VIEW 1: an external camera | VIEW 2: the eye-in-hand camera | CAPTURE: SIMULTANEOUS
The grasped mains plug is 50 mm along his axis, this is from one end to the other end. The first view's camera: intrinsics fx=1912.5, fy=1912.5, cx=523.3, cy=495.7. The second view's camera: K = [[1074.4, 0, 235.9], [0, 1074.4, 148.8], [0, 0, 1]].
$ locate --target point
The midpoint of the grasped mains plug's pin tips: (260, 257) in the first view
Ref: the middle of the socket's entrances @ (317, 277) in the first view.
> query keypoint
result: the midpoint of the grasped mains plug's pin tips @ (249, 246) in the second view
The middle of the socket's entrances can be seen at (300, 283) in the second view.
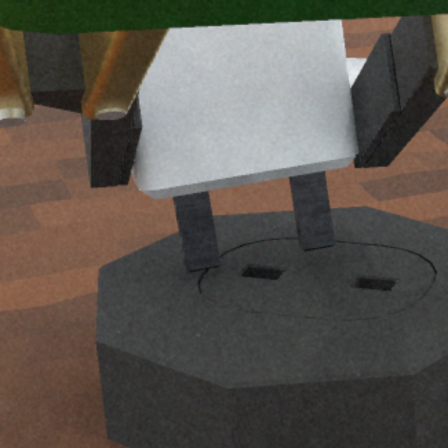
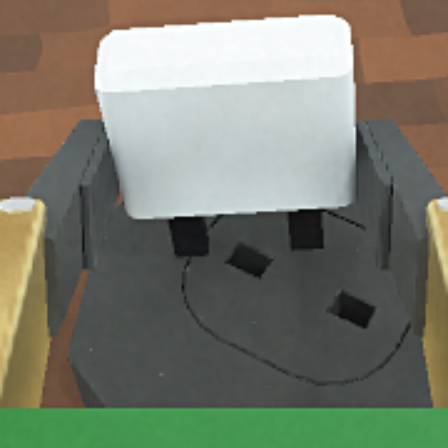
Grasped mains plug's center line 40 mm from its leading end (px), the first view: (227, 45)
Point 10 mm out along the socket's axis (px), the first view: (315, 227)
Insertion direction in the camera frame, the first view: [0.00, 0.86, 0.51]
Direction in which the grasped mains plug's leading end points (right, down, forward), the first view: [0.10, 0.90, 0.42]
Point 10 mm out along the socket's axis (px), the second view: (300, 255)
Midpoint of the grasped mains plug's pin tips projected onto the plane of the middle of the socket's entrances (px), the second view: (250, 253)
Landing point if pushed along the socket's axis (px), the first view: (261, 268)
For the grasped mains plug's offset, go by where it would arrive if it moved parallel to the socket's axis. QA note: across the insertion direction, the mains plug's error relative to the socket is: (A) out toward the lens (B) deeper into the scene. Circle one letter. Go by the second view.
B
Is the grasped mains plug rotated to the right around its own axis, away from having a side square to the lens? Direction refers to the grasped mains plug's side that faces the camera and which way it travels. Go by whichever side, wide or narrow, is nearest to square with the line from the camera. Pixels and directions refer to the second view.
No
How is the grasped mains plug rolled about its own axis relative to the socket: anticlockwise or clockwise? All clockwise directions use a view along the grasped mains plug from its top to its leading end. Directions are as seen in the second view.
Anticlockwise
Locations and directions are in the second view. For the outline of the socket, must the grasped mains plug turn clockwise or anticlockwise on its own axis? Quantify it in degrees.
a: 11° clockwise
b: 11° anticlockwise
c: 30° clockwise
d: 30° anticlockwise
c
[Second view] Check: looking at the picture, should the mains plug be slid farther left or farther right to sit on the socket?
Farther right
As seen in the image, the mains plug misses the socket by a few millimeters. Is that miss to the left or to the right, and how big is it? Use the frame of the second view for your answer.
To the left, 9.5 mm
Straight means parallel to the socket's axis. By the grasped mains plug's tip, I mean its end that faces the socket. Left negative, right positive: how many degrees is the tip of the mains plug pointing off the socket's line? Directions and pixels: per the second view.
4°
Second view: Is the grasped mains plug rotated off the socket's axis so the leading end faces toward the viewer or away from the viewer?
Toward
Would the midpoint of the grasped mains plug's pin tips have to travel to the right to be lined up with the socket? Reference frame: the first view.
Yes
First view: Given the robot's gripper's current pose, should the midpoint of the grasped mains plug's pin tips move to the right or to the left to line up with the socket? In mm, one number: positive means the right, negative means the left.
10.5
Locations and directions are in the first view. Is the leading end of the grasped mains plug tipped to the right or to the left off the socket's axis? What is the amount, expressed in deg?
Right, 5°
